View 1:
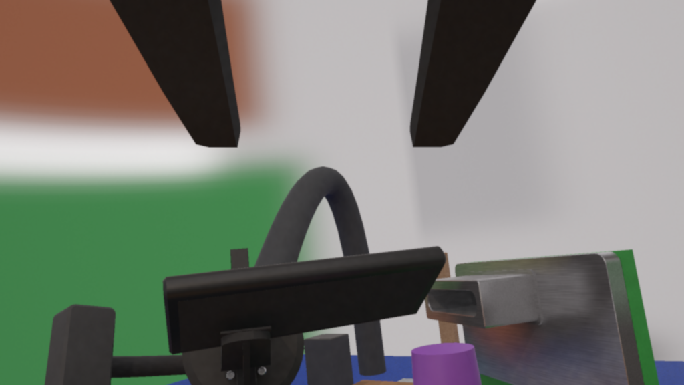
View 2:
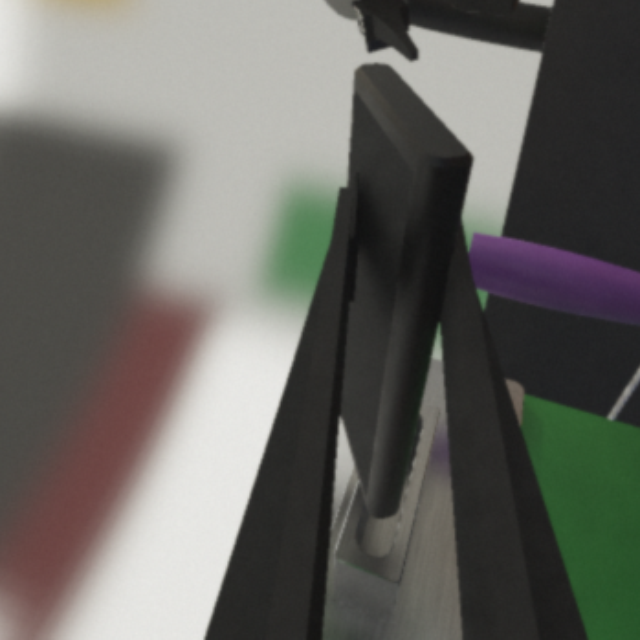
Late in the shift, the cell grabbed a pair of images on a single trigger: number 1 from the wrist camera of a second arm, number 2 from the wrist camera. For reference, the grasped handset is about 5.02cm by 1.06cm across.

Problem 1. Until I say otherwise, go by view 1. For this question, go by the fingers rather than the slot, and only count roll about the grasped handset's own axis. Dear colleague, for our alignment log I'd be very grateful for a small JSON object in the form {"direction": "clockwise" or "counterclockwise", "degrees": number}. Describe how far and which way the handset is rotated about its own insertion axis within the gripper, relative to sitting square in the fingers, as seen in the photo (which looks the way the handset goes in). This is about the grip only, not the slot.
{"direction": "counterclockwise", "degrees": 19.0}

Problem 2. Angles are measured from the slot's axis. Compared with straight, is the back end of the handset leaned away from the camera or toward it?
Toward the camera

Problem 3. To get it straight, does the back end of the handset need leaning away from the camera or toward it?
Away from the camera

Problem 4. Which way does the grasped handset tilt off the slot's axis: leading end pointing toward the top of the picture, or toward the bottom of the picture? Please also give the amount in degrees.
1.2° up

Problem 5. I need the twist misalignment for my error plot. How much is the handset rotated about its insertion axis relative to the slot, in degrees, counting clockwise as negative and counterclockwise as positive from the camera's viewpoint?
34.4°

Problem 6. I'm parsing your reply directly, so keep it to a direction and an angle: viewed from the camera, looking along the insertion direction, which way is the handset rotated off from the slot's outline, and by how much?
counterclockwise 34.4°
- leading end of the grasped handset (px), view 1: (427, 281)
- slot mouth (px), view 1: (449, 301)
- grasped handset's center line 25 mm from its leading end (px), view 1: (382, 288)
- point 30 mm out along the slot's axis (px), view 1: (394, 309)
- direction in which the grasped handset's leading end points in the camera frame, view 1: [0.94, -0.06, 0.33]
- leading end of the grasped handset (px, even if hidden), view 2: (363, 444)
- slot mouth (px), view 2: (392, 474)
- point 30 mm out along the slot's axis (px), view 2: (399, 426)
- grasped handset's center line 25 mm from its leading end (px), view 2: (369, 398)
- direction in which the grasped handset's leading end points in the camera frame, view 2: [-0.07, 0.83, 0.55]
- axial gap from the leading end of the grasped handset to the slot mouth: 11.0 mm
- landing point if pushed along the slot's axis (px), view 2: (362, 460)
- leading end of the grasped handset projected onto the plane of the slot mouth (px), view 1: (447, 279)

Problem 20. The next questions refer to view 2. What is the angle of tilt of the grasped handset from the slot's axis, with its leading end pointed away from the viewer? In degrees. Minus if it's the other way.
-3.3
